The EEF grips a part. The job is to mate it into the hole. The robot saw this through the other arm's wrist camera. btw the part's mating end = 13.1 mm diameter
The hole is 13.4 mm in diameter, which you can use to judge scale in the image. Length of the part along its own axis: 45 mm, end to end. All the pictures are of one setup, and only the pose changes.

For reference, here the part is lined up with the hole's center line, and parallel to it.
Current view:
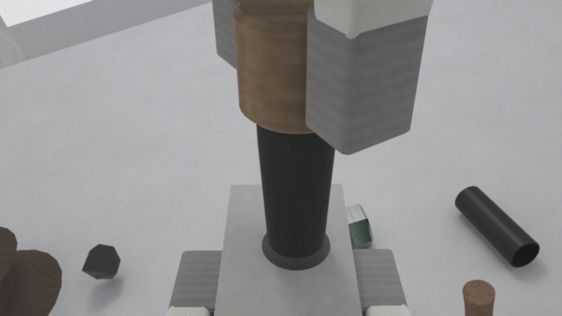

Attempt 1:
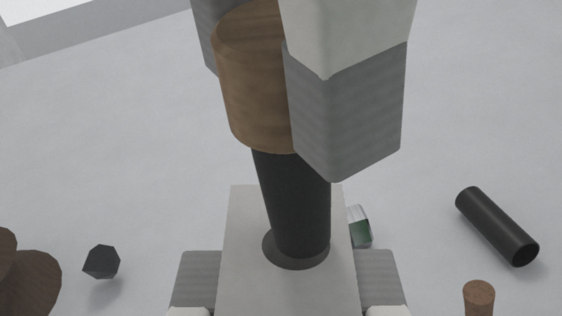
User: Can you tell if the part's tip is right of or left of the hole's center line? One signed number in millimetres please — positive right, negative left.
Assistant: +1.2
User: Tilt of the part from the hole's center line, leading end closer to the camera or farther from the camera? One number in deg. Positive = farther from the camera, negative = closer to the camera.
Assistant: +7
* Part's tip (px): [302, 235]
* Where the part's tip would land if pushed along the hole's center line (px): [302, 241]
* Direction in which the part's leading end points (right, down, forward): [0.11, 0.74, 0.67]

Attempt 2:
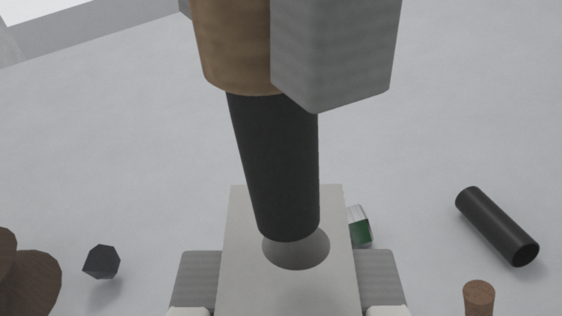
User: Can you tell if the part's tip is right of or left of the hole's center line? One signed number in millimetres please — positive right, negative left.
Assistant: -1.4
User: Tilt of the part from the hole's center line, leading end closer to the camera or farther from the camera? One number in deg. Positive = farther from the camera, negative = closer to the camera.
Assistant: -1
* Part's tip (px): [288, 219]
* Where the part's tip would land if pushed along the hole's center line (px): [288, 263]
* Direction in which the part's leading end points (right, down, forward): [0.11, 0.81, 0.57]

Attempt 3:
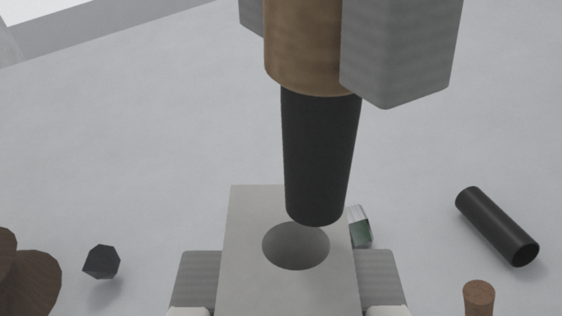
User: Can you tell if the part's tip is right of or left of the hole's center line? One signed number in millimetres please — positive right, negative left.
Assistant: +3.4
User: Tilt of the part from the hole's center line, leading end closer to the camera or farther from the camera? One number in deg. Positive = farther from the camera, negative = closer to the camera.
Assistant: +2
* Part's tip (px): [314, 206]
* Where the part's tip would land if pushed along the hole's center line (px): [313, 234]
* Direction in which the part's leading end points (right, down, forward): [-0.01, 0.79, 0.61]

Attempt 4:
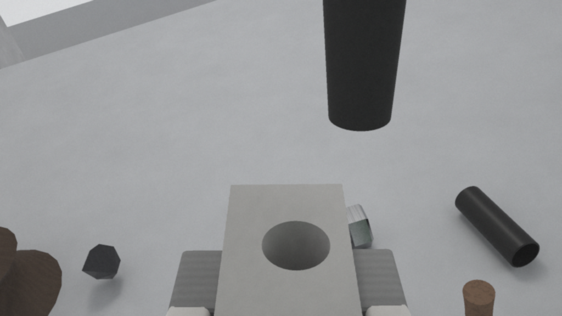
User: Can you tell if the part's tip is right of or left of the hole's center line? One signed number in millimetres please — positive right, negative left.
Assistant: +10.5
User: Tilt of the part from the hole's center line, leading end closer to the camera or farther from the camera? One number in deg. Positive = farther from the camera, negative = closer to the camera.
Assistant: -3
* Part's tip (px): [359, 116]
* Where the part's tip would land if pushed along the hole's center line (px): [350, 218]
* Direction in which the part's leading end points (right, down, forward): [0.05, 0.84, 0.54]

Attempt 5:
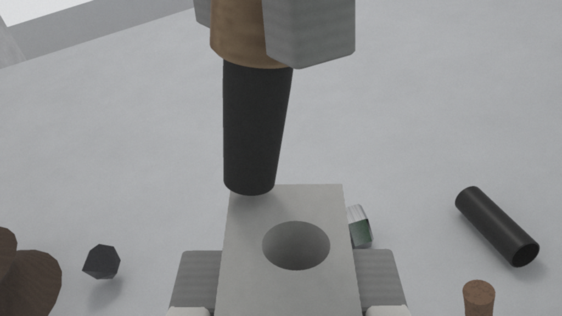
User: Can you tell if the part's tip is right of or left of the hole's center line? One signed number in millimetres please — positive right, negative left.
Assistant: -9.1
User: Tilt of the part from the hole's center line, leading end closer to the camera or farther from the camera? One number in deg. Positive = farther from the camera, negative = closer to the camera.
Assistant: -4
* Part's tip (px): [249, 180]
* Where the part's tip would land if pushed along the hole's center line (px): [250, 195]
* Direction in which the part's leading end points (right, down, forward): [-0.10, 0.85, 0.52]
